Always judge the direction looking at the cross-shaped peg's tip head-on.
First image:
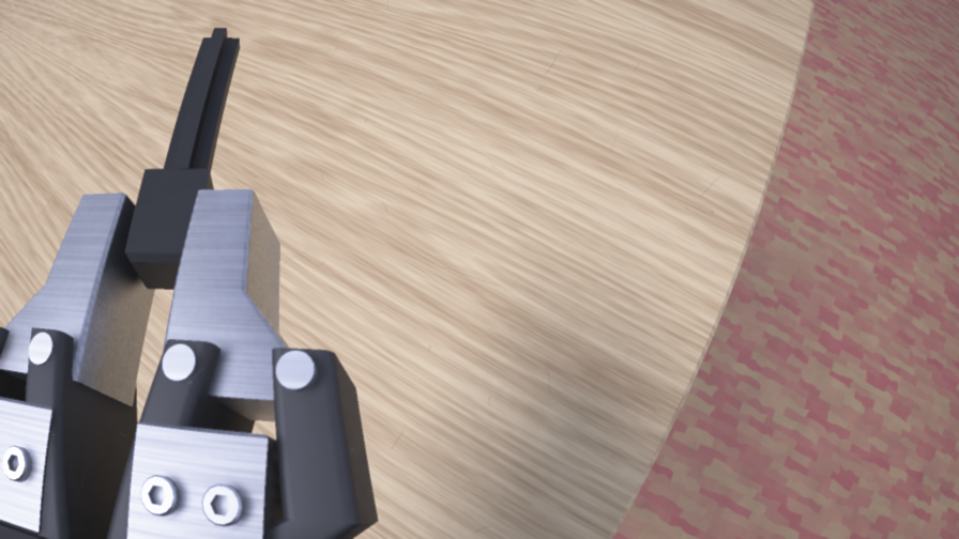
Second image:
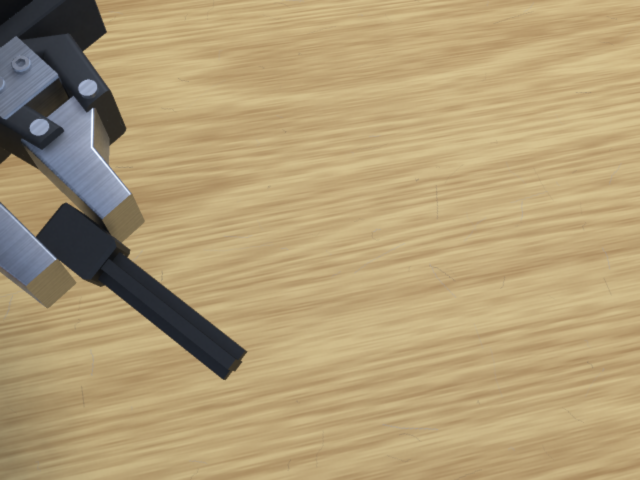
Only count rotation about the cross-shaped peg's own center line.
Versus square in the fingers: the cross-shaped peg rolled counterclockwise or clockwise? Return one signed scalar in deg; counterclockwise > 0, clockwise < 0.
11.6
